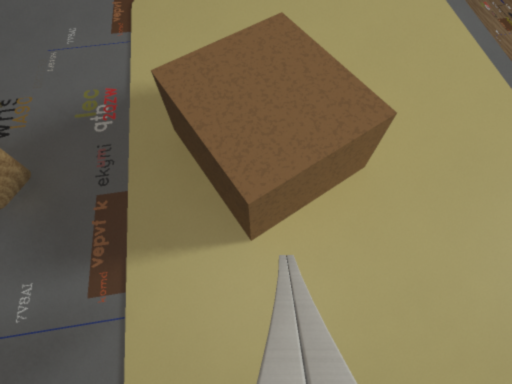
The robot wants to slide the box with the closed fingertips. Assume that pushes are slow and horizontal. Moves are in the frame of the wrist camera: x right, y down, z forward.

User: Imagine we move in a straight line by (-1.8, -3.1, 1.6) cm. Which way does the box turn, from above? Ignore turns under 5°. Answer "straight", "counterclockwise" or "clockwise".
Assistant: clockwise

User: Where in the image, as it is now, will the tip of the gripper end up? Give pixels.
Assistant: (238, 177)

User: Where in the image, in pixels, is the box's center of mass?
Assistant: (267, 122)
